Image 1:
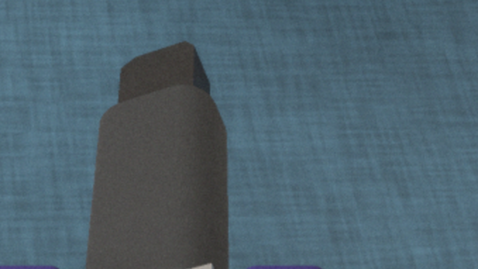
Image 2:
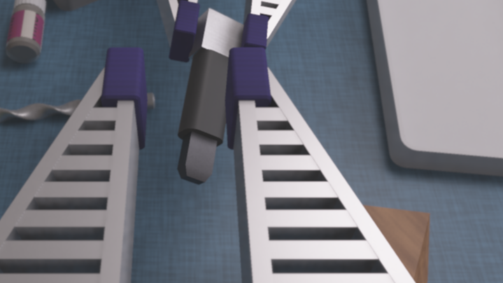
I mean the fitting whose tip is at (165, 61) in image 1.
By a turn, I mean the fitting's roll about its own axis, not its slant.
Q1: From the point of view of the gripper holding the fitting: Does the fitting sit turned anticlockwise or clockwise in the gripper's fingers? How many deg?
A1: Anticlockwise, 21°
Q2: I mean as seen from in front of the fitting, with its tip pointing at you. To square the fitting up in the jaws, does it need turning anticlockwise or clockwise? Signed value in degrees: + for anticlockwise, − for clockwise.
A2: 21
